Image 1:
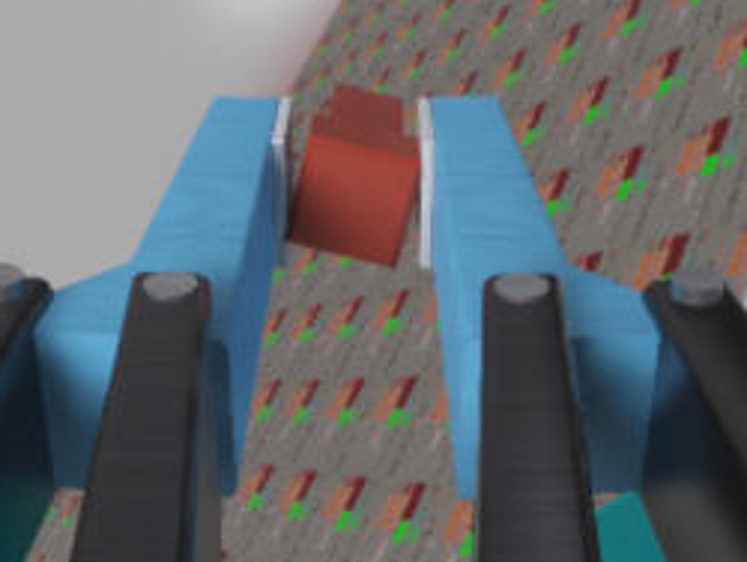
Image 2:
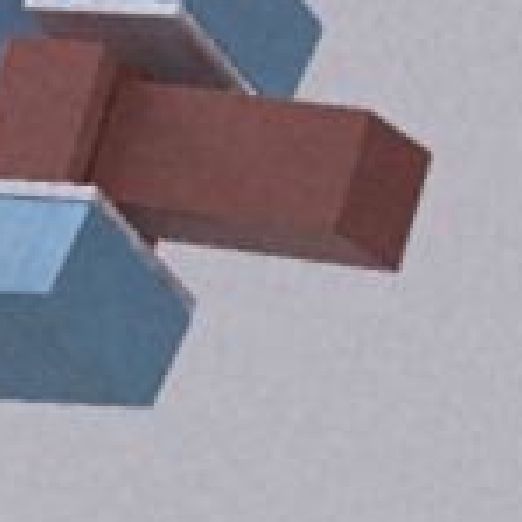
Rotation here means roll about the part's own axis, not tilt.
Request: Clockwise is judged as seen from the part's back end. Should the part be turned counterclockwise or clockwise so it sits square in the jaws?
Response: counterclockwise
